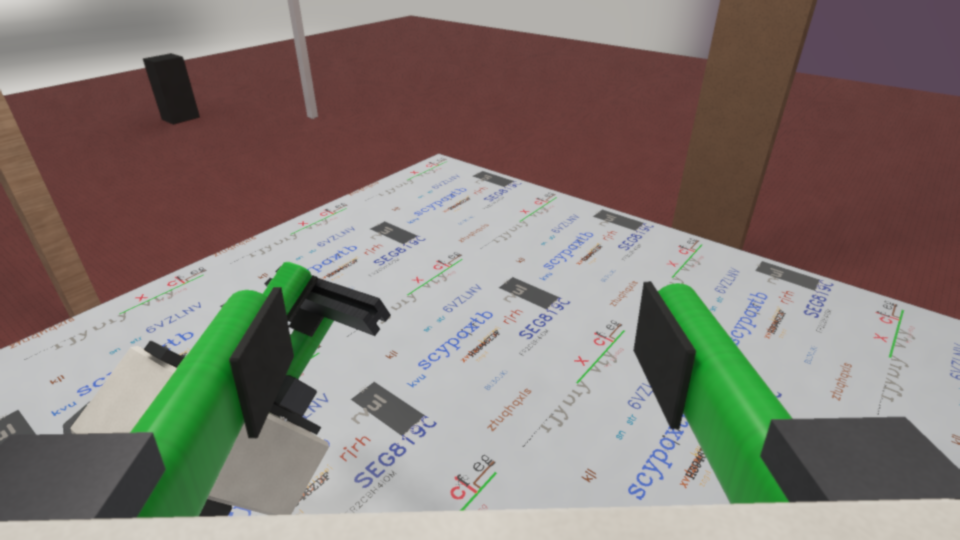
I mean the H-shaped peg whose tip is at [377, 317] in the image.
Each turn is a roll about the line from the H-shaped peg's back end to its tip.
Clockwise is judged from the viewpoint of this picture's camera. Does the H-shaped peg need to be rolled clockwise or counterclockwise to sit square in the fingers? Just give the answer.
Counterclockwise
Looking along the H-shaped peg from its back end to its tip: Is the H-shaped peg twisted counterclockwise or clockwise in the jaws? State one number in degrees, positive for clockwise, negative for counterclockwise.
-10
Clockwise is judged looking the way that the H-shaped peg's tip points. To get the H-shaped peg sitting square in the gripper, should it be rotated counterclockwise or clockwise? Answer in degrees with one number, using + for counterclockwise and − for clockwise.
-10
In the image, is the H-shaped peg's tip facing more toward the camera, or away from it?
Toward
